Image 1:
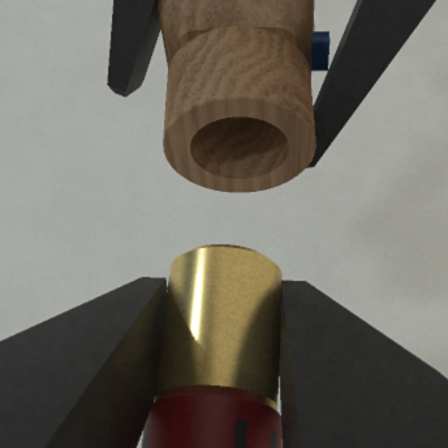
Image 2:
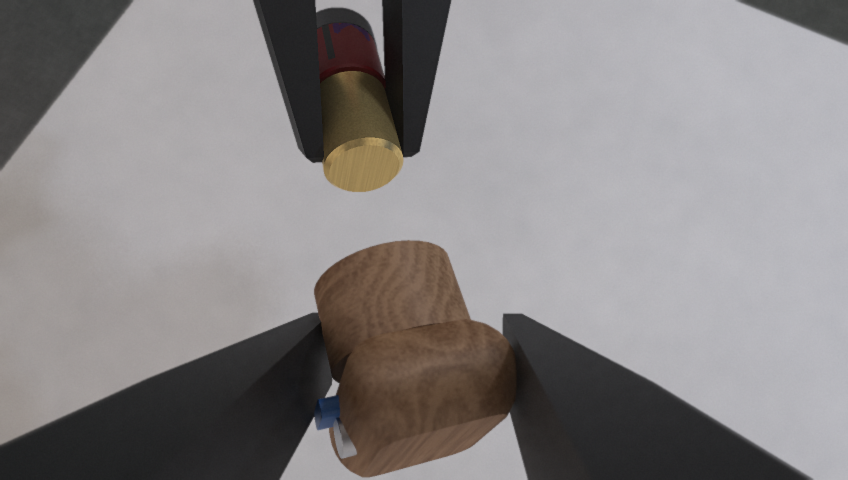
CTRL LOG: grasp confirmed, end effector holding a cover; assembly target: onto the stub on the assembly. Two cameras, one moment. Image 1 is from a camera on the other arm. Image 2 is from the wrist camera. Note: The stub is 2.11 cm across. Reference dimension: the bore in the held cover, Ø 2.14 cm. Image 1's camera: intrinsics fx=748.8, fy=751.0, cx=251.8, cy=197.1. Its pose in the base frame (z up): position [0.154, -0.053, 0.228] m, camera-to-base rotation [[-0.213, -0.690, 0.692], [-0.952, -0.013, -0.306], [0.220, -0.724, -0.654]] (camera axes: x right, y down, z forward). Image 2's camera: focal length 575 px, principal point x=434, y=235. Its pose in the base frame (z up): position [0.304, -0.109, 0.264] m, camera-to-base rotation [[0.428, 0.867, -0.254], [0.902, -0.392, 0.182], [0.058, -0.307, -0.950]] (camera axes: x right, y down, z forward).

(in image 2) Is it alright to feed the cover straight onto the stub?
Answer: Not yet. Tilt the cover's back end 3° left and 3° toward the camera, pivoting on its leading end. Move the cover 1 mm right and 4 mm toward the camera. Then guide it straight on.
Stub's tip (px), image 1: x=226, y=268
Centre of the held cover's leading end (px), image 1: x=239, y=149
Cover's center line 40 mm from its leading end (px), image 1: x=238, y=21
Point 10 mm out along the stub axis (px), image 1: x=230, y=222
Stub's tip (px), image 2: x=364, y=169
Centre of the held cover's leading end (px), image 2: x=382, y=277
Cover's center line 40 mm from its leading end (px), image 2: x=431, y=446
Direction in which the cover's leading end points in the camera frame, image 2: [-0.29, -0.83, 0.48]
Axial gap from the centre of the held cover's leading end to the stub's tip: 31 mm
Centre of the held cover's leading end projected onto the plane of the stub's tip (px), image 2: x=361, y=179
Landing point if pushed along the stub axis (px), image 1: x=229, y=277
